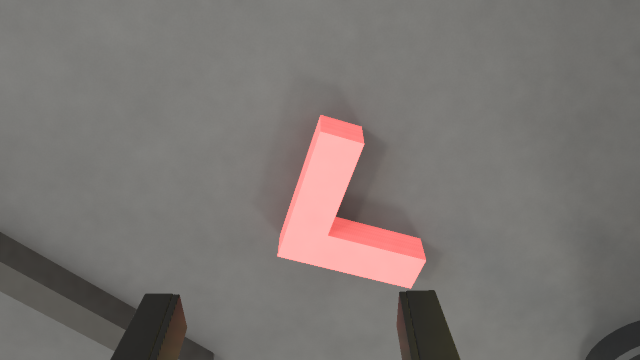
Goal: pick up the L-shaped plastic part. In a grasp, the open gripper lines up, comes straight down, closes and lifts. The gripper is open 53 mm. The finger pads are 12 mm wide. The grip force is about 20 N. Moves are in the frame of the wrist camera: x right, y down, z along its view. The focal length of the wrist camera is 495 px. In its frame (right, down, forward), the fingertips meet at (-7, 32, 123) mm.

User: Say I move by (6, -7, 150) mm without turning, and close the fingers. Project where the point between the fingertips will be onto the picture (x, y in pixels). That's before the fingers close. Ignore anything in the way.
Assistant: (318, 225)

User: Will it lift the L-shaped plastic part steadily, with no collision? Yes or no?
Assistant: Yes
